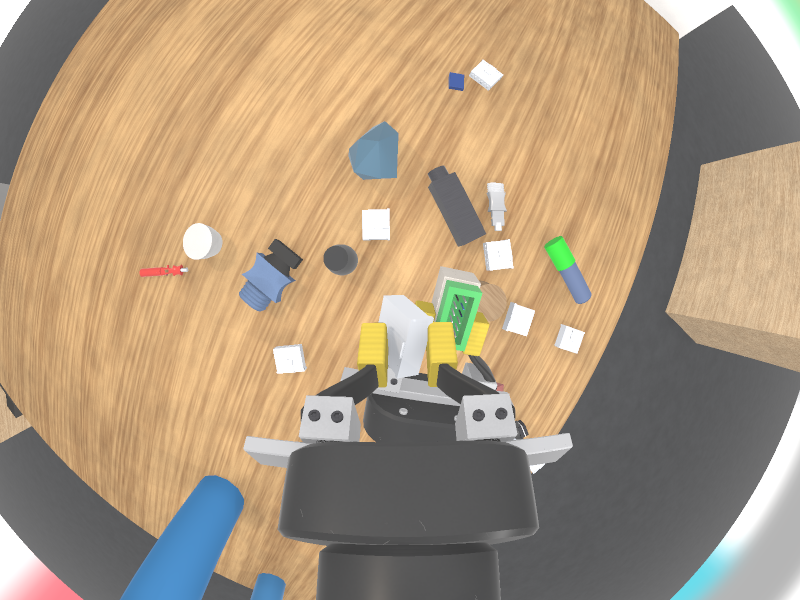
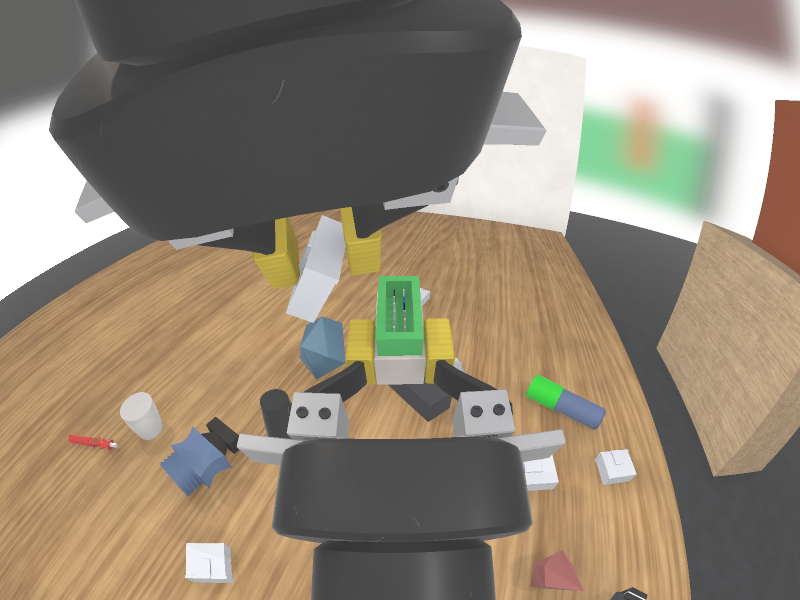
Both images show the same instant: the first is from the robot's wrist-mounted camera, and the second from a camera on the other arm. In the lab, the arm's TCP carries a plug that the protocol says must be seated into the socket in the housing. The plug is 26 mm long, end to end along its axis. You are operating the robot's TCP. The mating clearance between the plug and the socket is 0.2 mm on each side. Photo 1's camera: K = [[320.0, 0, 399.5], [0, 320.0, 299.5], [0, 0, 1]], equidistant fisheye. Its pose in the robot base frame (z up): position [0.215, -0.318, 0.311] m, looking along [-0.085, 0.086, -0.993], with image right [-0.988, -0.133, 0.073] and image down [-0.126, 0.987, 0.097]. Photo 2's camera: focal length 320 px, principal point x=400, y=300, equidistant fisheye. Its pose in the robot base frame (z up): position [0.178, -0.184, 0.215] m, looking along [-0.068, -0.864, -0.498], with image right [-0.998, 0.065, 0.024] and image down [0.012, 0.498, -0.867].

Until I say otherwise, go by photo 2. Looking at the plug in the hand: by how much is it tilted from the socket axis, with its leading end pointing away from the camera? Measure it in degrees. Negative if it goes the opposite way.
+8

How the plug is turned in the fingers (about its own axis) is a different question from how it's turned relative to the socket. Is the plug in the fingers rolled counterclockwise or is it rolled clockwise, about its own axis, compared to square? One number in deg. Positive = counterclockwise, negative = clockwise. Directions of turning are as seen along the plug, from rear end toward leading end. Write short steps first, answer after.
Across its leading end, its midline runs from x=293, y=286 to x=319, y=295
Square in the fingers, that would run from x=293, y=288 to x=319, y=293
So it's rolled about 14° clockwise
So: -14

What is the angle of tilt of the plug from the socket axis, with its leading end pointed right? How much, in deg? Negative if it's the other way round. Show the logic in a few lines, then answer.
Leading end at x=306, y=290
20 mm back along its center line: x=323, y=256
If it were straight, that would be at x=295, y=250
The difference has a component of 27.2 px right
At about 2.79 px/mm, that's 27.2 / 2.79 = 9.7 mm
Its rear end leans asin(9.7 / 20) = 29° that way, so its leading end points left
So: -29
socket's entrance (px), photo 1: x=457, y=320
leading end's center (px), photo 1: x=388, y=321
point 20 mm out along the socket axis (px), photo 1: x=463, y=338
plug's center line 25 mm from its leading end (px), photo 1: x=414, y=348
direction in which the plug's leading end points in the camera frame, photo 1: [-0.48, -0.42, 0.77]
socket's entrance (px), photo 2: x=399, y=304
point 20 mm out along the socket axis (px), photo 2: x=398, y=267
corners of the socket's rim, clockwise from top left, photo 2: x=386, y=281, x=411, y=280, x=414, y=331, x=384, y=332
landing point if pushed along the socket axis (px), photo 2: x=312, y=309
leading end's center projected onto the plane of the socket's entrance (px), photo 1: x=389, y=312

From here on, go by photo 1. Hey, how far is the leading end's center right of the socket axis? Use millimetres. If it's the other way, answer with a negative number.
-35.1

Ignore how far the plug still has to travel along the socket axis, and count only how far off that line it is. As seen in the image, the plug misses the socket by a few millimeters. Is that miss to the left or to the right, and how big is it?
To the left, 35.1 mm
